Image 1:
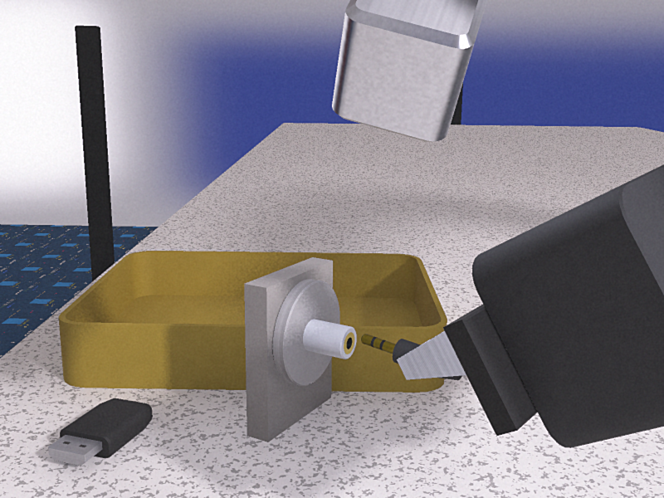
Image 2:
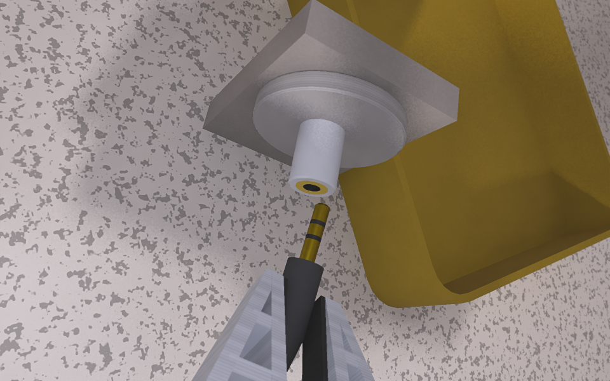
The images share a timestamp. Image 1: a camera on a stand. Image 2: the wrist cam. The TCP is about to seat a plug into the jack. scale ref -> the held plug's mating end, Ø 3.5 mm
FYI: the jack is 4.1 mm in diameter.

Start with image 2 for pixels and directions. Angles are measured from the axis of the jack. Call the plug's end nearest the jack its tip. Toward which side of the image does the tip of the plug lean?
Right

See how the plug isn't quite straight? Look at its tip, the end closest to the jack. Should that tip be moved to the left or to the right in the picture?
Left

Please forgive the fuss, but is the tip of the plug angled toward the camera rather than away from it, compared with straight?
Yes

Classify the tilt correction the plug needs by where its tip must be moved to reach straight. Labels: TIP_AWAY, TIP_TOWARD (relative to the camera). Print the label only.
TIP_AWAY
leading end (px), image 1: (363, 338)
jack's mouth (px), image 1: (349, 343)
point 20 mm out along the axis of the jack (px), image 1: (403, 354)
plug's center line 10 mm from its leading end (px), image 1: (388, 346)
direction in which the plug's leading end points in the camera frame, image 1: [-0.81, -0.23, 0.53]
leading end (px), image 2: (323, 205)
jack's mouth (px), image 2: (311, 187)
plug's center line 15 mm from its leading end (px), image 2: (304, 268)
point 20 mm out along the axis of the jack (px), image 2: (295, 272)
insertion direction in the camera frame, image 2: [0.17, -0.91, 0.38]
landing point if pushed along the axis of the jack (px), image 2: (325, 190)
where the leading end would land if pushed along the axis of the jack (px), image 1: (353, 336)
